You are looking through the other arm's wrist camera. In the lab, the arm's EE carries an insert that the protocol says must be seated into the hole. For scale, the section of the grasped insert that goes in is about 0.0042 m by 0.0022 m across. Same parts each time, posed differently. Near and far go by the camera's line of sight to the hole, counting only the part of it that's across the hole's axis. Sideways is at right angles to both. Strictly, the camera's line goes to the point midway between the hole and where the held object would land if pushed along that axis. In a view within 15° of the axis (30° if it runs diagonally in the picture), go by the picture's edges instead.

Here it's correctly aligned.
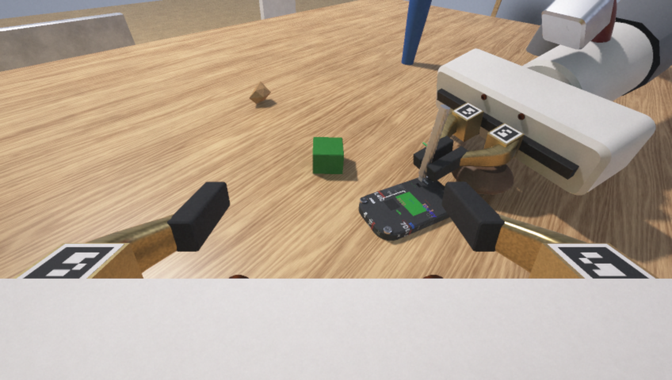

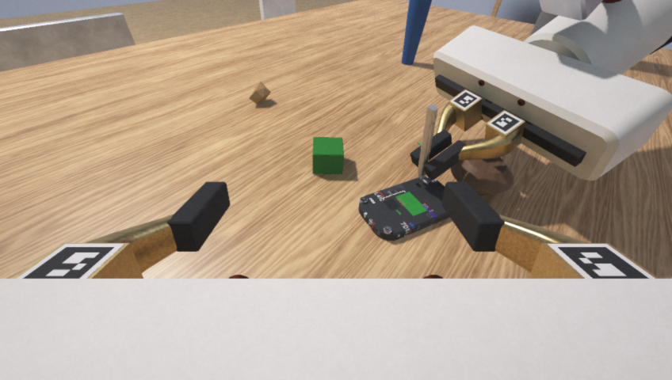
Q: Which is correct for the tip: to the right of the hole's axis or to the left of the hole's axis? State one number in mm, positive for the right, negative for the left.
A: -0.4
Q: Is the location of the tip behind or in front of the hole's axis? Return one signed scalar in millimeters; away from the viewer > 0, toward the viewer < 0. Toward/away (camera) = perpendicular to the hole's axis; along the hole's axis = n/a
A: -1.3
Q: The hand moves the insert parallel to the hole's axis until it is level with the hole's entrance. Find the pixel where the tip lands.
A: [418, 185]

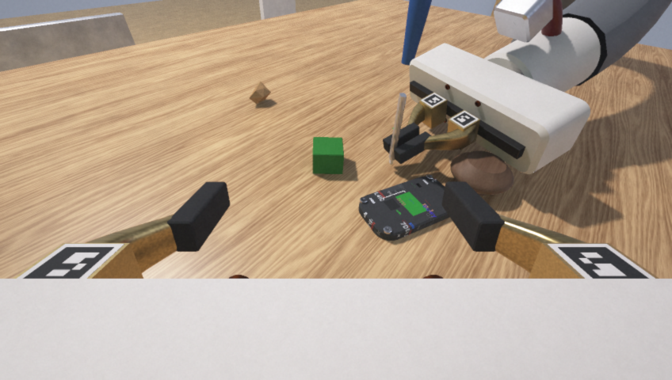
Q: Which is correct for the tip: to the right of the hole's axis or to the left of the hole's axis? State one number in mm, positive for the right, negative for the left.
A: -27.3
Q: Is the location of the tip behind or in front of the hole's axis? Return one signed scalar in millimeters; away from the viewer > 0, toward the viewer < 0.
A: 19.2
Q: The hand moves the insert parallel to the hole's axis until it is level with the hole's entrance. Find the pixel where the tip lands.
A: [390, 163]

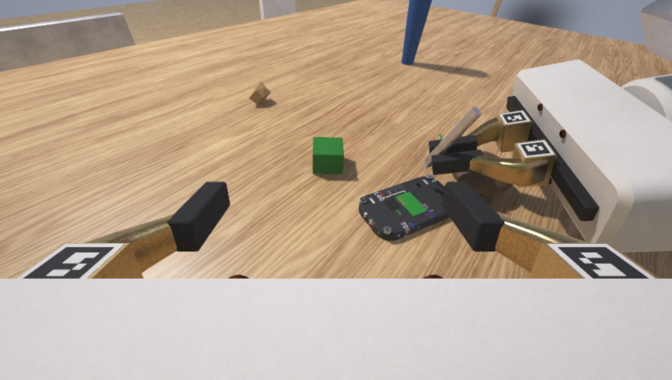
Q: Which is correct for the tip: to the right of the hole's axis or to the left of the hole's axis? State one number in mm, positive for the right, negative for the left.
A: -0.6
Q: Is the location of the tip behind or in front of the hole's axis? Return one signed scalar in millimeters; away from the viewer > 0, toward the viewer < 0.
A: 2.1
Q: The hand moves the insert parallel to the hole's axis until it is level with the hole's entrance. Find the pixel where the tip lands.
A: [418, 183]

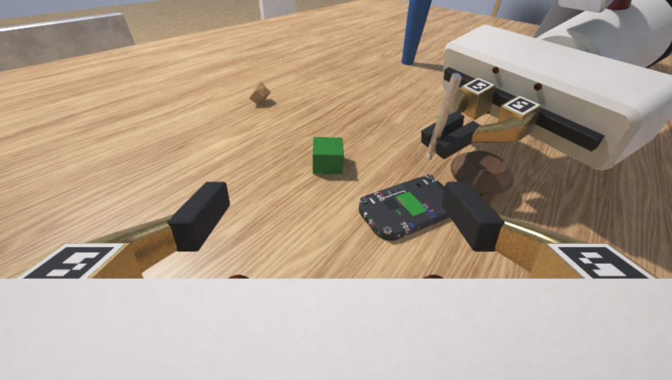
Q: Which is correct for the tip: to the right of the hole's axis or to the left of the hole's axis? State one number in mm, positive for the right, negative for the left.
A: 0.7
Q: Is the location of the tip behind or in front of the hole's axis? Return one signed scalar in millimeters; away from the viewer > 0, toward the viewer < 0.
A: 0.8
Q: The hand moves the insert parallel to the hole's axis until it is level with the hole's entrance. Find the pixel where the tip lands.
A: [420, 184]
